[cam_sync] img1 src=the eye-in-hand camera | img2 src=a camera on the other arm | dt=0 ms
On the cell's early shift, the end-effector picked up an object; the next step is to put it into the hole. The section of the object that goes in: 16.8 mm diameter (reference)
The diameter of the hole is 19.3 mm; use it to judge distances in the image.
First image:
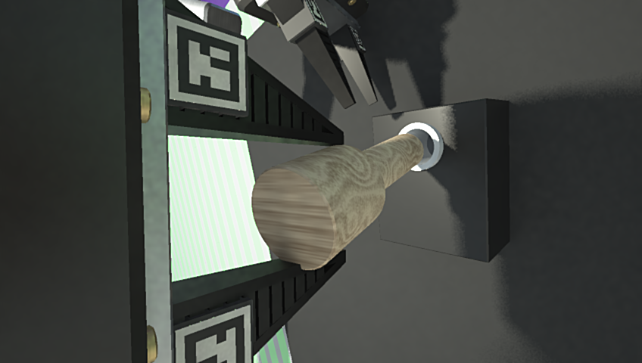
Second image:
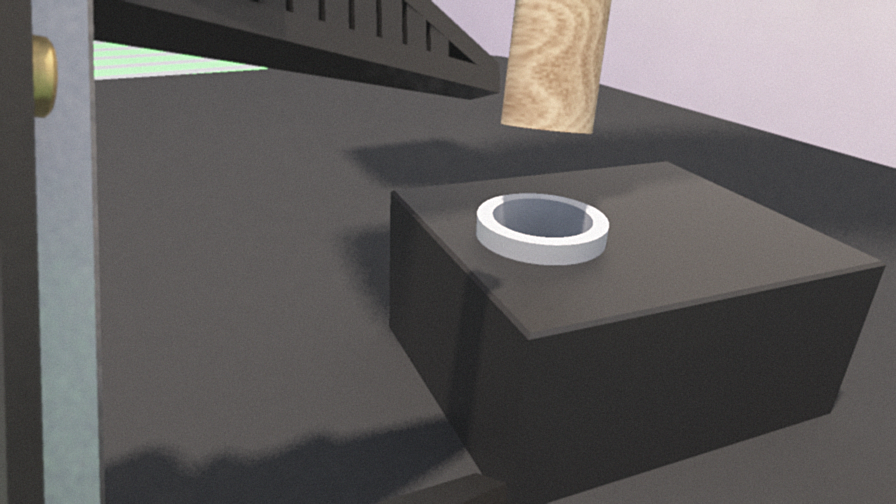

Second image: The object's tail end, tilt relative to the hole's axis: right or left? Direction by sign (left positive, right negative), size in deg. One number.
-1
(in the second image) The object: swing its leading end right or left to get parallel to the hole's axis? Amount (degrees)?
Right, 1 degree
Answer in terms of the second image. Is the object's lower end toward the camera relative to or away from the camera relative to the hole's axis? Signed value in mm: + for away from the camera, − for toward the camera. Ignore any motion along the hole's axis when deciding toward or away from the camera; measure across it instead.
3.3
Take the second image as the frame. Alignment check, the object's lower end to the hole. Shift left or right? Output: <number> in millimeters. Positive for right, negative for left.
1.2
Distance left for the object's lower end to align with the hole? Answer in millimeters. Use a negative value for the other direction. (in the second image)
-1.2
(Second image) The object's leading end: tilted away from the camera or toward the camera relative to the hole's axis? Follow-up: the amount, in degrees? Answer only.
Toward, 13 degrees
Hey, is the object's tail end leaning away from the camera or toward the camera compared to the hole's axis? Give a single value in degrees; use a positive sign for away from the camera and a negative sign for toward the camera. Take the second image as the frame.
13
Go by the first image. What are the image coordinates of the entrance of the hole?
[416, 147]
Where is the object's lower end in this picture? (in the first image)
[405, 150]
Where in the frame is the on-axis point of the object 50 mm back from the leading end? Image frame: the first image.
[355, 181]
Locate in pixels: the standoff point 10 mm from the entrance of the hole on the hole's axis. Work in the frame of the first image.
[406, 148]
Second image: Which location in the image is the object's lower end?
[546, 128]
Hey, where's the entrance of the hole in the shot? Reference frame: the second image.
[542, 216]
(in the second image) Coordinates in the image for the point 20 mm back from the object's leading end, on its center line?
[561, 14]
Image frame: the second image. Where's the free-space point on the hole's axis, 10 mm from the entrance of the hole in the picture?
[548, 166]
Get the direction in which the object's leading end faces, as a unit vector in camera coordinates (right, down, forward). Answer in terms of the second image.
[-0.10, 0.97, 0.23]
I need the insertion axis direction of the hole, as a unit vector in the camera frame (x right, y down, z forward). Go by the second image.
[-0.05, 0.90, 0.44]
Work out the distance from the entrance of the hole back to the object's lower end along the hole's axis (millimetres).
16.3 mm
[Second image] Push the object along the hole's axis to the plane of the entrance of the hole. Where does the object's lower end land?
[537, 209]
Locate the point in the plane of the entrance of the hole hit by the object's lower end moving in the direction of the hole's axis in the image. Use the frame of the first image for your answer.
[422, 148]
